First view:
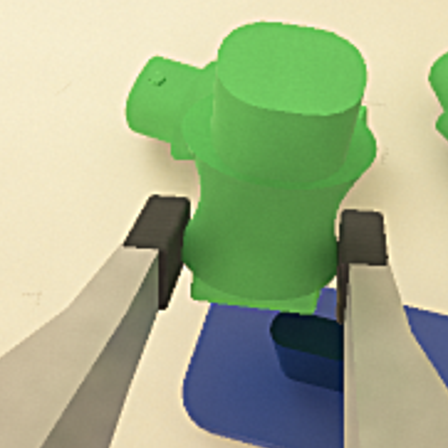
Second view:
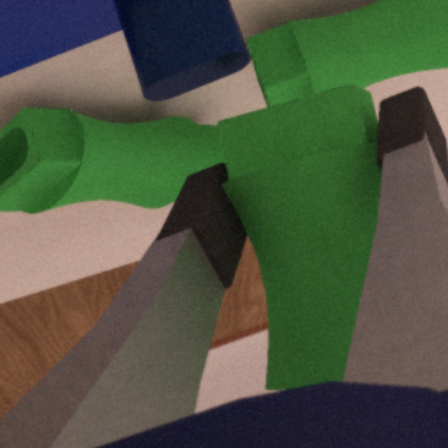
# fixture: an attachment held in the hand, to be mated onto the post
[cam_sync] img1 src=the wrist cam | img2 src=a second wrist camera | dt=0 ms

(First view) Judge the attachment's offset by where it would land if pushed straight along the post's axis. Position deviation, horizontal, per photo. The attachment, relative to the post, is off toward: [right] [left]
Left
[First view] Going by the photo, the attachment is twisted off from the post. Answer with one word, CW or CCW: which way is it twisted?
CCW
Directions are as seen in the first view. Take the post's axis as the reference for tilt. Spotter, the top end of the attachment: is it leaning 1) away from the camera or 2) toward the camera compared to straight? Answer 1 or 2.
1
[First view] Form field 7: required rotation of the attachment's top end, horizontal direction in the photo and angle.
Left, 13°
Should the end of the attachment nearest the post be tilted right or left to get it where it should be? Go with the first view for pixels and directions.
right
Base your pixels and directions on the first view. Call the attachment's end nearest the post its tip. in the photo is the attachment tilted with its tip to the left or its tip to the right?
left
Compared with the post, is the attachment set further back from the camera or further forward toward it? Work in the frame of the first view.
Further back
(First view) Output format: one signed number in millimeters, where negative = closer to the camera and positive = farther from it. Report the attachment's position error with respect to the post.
12.7
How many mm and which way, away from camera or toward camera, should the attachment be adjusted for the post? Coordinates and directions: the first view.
12.7 mm toward the camera.
